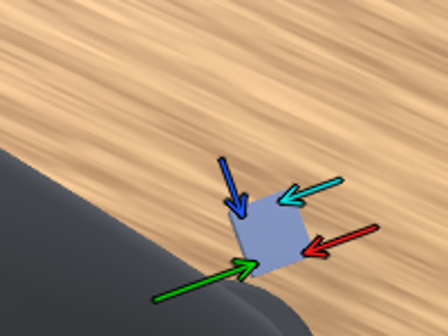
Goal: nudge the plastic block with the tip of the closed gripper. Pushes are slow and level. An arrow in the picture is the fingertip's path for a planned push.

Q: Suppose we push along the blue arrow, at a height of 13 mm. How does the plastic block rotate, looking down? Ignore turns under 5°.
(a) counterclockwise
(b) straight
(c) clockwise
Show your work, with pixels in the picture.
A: The push goes from (221, 159) to (242, 215).
In the picture, it goes mostly down.
The center of mass is at (270, 233).
The push's line passes left of the center of mass.
Pushing down, left of the center of mass, turns it counterclockwise.
Answer: a
